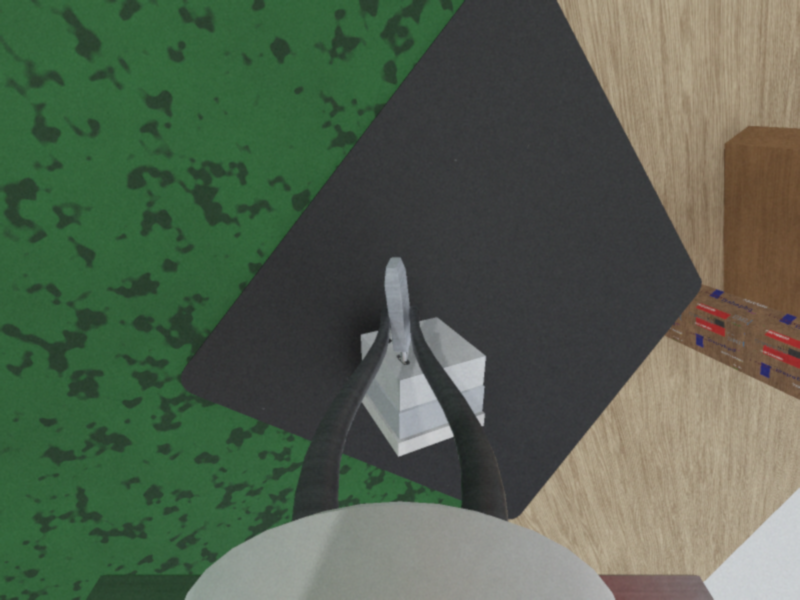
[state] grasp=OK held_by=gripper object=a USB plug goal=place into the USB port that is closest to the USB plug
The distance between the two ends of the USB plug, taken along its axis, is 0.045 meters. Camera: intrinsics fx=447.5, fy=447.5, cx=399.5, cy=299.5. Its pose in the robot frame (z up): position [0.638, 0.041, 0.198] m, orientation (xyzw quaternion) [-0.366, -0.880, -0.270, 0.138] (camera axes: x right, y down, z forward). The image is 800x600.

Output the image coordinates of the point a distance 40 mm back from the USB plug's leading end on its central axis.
(394, 273)

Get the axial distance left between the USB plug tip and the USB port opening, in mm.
4.9 mm

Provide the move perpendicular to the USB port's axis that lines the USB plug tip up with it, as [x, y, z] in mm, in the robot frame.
[-1.1, 0.9, -4.9]

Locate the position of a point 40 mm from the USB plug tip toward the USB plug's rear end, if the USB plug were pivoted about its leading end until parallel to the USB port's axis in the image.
(405, 270)

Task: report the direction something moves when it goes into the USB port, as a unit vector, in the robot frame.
[0.63, 0.77, 0.00]

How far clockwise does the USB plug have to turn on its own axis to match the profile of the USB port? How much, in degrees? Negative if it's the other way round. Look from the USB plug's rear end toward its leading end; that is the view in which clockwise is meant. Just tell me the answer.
-37

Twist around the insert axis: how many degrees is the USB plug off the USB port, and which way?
37°, clockwise

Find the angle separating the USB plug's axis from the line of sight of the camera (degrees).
55°

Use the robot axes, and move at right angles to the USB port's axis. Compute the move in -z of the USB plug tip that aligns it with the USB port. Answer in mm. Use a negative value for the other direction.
+4.9

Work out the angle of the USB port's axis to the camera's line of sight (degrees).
58°

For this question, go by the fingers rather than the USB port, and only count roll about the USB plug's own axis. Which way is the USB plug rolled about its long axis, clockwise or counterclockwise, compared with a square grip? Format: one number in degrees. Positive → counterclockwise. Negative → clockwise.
-10

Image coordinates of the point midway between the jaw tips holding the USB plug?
(399, 311)

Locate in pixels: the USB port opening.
(403, 359)

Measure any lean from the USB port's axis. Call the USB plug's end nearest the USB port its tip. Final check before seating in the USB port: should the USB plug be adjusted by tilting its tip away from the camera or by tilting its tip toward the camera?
It should be adjusted by tilting its tip 3° toward the camera.

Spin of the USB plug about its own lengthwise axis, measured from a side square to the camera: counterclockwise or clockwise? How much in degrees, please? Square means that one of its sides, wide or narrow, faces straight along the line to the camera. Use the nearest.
Clockwise, 14°

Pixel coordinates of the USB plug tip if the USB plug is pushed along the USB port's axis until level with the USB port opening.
(405, 365)

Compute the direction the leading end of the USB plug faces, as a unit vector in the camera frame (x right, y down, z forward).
[0.11, 0.88, 0.47]

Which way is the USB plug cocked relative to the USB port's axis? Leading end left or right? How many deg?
Right, 6°

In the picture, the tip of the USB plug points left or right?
right

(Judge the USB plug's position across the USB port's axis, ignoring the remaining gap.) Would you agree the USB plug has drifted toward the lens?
Yes

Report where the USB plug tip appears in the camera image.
(405, 356)

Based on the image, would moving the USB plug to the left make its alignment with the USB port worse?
No

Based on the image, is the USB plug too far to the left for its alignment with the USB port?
No
